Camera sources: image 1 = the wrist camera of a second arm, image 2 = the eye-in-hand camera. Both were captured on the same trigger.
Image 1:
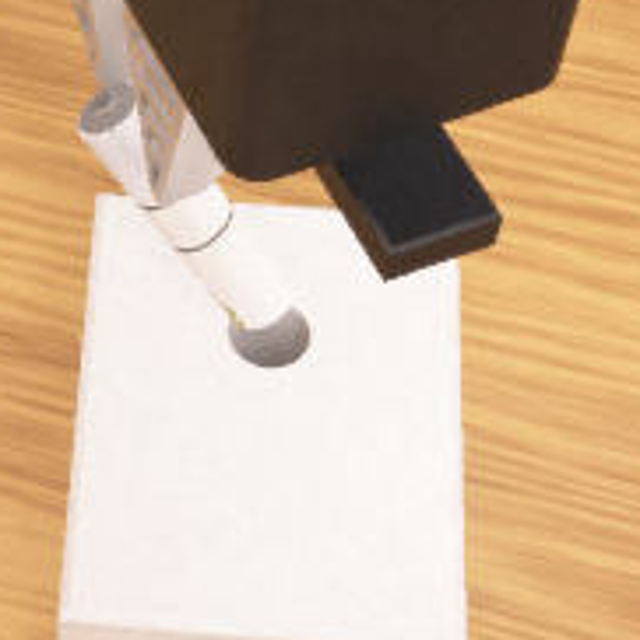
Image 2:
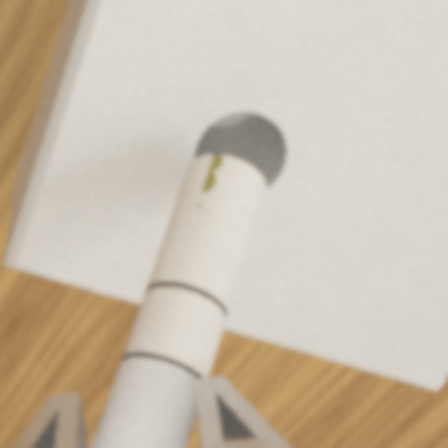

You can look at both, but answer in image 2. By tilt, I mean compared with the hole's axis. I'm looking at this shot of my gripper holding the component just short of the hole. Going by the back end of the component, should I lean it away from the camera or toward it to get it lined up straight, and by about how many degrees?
Toward the camera, 23.6°
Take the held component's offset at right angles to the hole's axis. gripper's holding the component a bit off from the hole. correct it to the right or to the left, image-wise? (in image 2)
to the right
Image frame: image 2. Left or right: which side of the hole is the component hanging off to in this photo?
left
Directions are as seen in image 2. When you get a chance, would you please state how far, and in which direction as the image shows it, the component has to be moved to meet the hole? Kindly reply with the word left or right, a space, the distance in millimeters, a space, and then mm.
right 2.3 mm
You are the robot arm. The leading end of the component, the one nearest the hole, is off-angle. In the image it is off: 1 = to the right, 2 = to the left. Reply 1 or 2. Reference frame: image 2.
1
